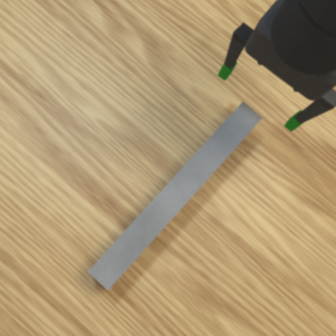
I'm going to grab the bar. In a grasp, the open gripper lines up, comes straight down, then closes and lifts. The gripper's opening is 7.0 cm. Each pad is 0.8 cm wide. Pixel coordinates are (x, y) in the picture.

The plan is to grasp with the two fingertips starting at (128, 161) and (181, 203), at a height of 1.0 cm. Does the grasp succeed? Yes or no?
No
